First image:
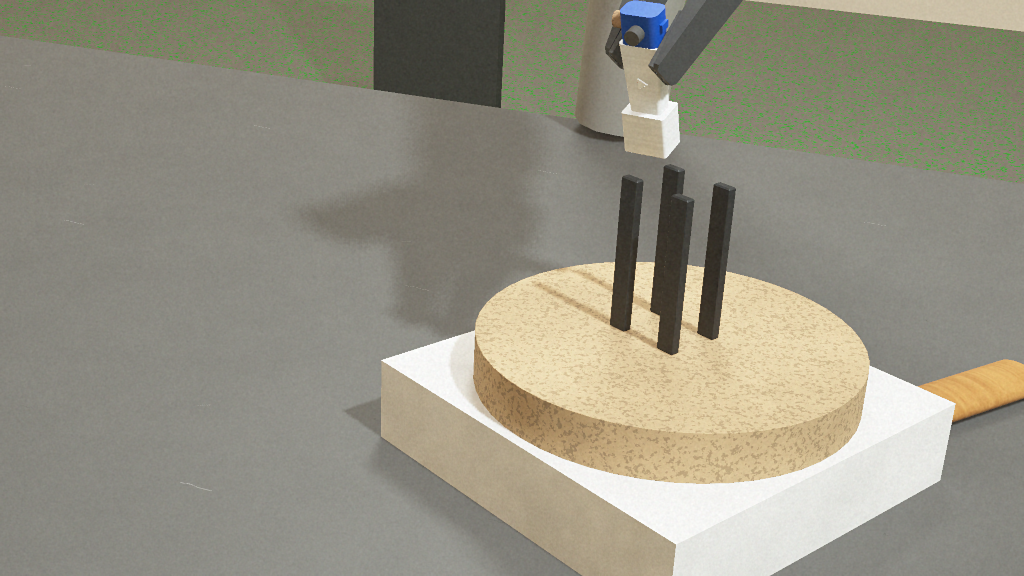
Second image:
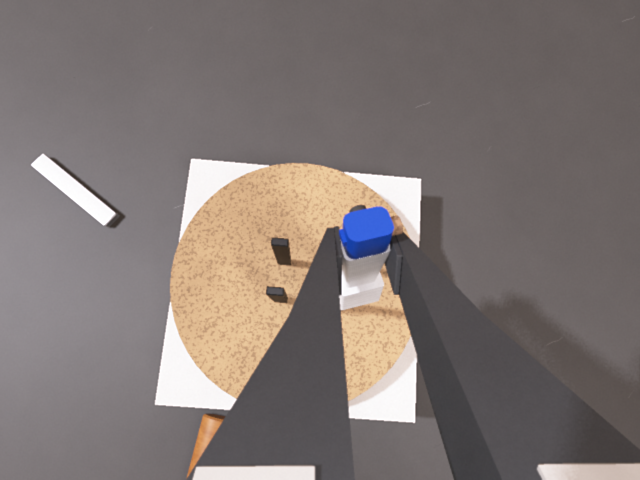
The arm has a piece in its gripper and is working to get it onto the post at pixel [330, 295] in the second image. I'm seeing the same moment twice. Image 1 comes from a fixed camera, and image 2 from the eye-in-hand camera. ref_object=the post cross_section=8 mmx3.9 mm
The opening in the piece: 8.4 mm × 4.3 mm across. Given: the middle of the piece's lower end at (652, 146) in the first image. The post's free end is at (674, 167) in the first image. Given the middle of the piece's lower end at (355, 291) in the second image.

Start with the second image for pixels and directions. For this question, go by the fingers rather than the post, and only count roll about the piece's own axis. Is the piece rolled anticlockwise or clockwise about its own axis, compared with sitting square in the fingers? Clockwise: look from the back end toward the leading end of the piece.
Anticlockwise

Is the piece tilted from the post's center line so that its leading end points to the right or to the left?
Right

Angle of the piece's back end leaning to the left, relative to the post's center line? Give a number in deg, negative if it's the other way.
3.1

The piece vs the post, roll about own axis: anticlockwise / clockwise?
Anticlockwise

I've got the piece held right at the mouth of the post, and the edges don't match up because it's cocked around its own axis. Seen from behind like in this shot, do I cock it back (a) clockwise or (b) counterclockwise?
a

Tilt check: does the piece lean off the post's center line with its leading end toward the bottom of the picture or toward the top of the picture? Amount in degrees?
Down, 17.0°

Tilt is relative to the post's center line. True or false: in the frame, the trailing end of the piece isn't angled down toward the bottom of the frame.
True

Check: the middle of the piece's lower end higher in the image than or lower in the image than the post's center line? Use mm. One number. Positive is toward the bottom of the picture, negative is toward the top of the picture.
-1.2

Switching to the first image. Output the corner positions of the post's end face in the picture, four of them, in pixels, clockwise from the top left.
(665, 165), (670, 163), (683, 168), (678, 170)

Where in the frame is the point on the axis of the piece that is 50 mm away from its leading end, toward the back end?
(643, 28)

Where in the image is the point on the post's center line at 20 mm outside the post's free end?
(679, 115)

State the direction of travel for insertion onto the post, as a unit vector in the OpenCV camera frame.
[-0.04, 0.92, 0.39]

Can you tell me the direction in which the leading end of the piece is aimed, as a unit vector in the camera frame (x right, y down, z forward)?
[0.13, 0.79, 0.60]

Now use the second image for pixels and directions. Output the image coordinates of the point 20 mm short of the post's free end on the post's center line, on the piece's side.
(334, 291)

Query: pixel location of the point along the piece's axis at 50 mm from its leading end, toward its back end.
(366, 235)

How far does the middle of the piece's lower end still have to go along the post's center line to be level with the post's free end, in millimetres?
5.7 mm

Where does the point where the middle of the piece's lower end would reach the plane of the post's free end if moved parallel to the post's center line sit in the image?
(354, 292)

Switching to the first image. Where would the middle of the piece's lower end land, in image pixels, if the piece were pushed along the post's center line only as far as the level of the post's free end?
(651, 160)

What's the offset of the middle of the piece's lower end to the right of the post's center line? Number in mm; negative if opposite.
-9.1

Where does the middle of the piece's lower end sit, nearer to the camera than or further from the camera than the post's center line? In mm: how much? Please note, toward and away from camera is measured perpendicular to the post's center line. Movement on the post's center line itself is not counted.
Further, 5.4 mm
